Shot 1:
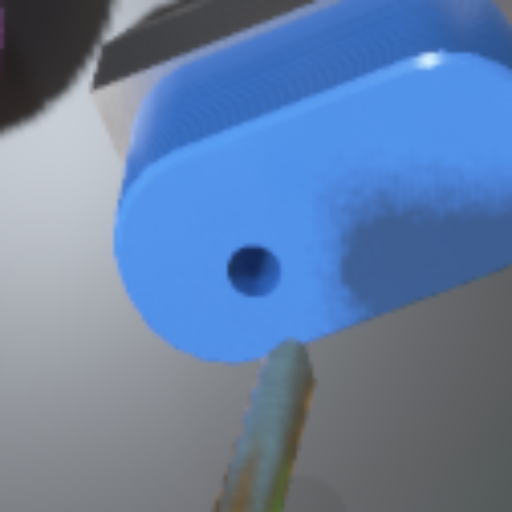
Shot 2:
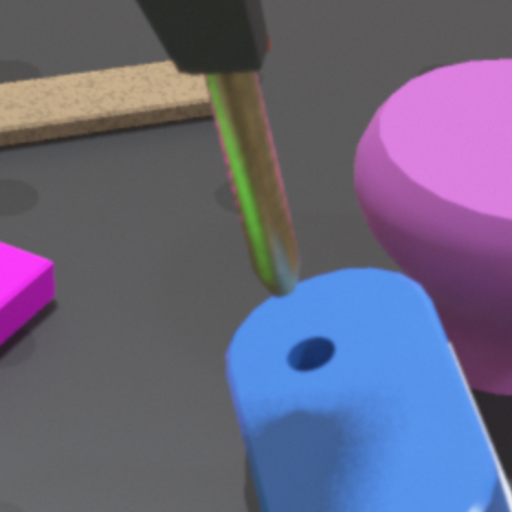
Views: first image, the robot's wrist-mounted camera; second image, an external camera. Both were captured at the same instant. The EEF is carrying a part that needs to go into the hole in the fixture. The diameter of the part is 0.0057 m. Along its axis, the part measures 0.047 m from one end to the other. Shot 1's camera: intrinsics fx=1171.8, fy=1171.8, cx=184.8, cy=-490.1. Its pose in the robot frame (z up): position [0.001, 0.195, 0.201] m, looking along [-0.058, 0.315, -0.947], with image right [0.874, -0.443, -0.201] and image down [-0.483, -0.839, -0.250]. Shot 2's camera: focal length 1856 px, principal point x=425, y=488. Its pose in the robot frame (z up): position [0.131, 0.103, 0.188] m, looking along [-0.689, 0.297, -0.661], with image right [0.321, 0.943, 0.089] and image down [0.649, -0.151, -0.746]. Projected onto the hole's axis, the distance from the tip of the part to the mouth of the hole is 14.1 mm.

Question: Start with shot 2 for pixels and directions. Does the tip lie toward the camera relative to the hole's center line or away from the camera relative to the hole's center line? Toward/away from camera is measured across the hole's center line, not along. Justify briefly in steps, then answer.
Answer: Shot 2: tip at x=283, y=291, hole at x=311, y=354
Shot 1: tip at x=293, y=352, hole at x=254, y=271
Let g be the gap along the axis, d the offset away from shot 2's camera, and s the offset to the right in shot 2
s ≈ -0.3 mm
In shot 2 it looks 8.0 mm out along the axis: 0.77 g + 0.63 d = 8.0
In shot 1 it looks 4.2 mm across the axis (right is positive): -0.89 d - 0.46 s = 4.2
Solving: g = 14.1 mm, d = -4.6 mm
Final answer: Toward
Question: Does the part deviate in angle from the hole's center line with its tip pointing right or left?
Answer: Left
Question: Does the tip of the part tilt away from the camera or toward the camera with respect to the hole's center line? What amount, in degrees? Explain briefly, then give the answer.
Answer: If it were straight, the part would be seen about 53° from end-on
It's seen about 64° from end-on
Its back end leans 64 - 53 = 11° away from the camera, so its tip points toward the camera
Final answer: 11 degrees toward
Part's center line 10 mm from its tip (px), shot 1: x=272, y=426
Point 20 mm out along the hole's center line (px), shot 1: x=252, y=413
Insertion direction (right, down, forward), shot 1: [0.07, -0.06, 1.00]
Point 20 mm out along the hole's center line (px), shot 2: x=261, y=230
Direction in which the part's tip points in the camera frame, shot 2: [0.17, 0.83, 0.54]
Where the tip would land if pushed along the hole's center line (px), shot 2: x=317, y=377
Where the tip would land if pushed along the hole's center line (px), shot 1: x=290, y=258
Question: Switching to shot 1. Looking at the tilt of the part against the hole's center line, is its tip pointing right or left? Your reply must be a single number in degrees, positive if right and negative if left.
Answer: 13
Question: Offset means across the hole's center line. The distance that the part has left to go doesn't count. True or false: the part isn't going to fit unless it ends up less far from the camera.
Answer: False
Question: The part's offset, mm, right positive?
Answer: 4.3 mm
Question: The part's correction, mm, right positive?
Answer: -4.3 mm
